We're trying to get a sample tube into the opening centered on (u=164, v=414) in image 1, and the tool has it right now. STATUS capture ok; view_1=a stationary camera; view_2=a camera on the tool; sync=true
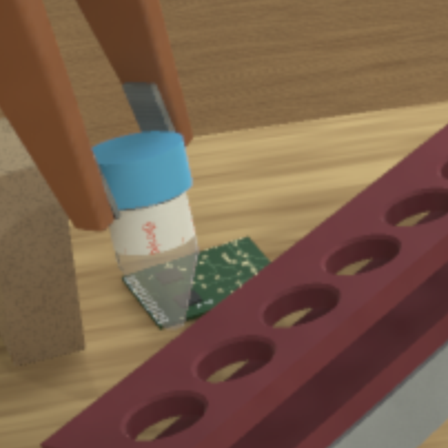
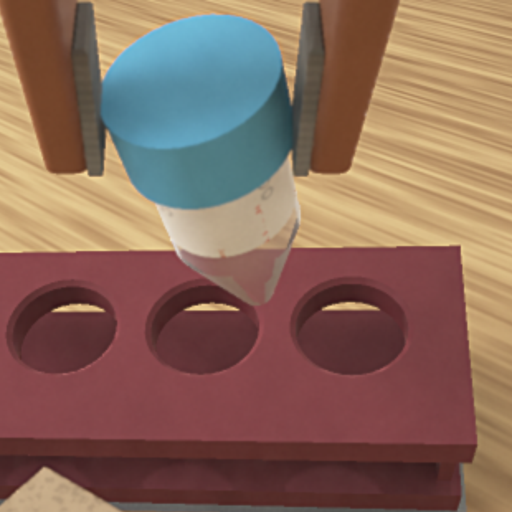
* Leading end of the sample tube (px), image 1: [174, 325]
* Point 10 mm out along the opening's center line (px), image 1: [153, 384]
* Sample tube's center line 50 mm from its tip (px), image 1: [135, 155]
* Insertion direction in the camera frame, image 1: [0.22, 0.80, 0.56]
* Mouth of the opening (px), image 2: [351, 325]
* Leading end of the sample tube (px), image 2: [258, 293]
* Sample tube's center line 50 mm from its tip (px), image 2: [192, 90]
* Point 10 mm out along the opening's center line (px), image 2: [352, 295]
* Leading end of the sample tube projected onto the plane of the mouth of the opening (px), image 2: [263, 345]
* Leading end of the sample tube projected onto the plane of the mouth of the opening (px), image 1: [192, 378]
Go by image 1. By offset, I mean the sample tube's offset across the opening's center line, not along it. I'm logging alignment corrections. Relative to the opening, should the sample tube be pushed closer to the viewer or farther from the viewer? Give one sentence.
It should be pushed closer to the viewer.
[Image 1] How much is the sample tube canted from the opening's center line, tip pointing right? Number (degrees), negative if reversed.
-5.3
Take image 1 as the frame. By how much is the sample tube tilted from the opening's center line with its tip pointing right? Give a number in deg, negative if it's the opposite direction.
-5.3
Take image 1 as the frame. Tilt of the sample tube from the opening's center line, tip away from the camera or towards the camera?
Towards
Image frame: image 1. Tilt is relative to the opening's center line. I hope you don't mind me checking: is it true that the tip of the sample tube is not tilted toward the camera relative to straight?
No
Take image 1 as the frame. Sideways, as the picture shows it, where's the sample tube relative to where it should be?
Too far right
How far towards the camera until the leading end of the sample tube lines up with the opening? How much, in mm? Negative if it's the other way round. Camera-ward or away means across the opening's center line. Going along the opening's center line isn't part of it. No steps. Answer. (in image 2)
-4.5
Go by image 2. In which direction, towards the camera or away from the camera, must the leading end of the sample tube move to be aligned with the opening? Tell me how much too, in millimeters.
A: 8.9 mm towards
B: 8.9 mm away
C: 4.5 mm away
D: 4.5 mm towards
C
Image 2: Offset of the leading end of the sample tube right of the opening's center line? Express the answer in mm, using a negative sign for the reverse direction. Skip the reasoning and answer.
-18.3
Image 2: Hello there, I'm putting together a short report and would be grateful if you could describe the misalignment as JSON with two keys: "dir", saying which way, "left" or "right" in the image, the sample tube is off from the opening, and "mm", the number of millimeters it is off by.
{"dir": "left", "mm": 18.3}
